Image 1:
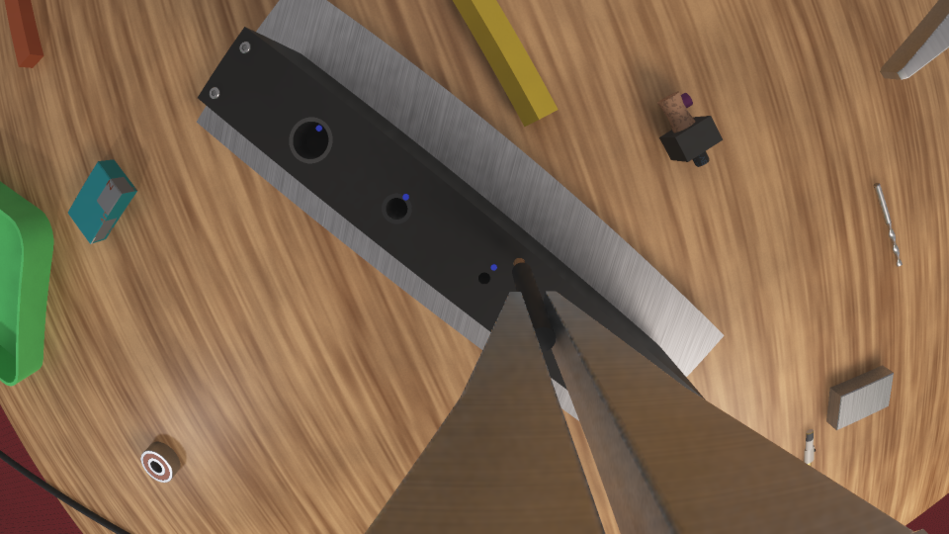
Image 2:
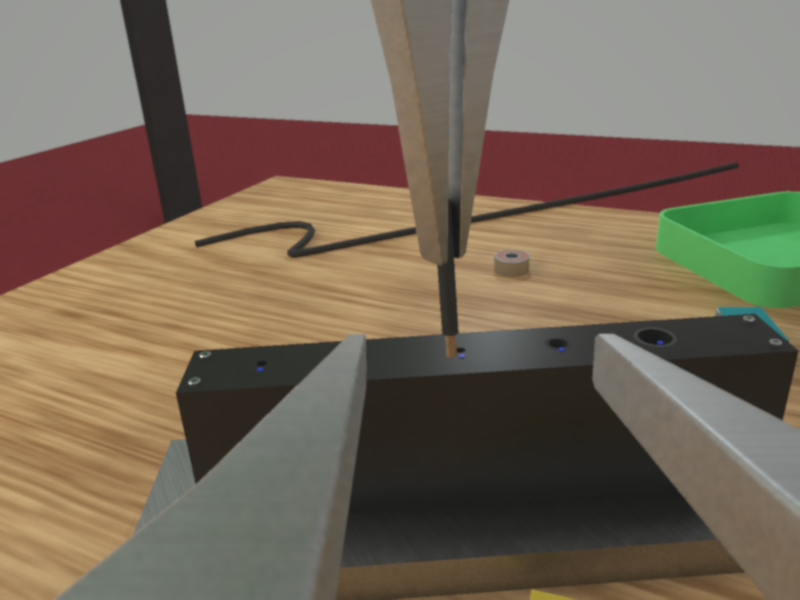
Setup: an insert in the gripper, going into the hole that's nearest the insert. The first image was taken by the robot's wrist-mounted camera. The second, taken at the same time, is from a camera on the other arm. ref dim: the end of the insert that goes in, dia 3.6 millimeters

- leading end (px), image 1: [519, 263]
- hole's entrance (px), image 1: [484, 278]
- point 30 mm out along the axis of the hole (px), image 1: [486, 307]
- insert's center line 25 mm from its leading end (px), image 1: [527, 290]
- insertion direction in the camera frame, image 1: [0.00, -0.24, 0.97]
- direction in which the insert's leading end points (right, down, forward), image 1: [0.00, -0.30, 0.95]
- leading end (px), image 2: [451, 355]
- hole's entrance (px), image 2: [460, 350]
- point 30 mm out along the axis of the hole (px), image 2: [459, 275]
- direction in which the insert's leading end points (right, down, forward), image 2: [0.09, 0.92, 0.39]
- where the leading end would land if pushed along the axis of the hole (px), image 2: [452, 367]
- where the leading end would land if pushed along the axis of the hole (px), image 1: [517, 259]

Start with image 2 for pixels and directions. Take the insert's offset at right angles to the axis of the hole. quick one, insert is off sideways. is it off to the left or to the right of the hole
to the left

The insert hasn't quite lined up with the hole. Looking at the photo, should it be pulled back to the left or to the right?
It should be pulled back to the right.

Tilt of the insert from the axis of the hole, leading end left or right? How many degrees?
2.5° right

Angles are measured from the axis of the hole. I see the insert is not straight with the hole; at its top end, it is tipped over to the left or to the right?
It is tipped to the left.

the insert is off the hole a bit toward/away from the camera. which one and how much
toward, 12 mm
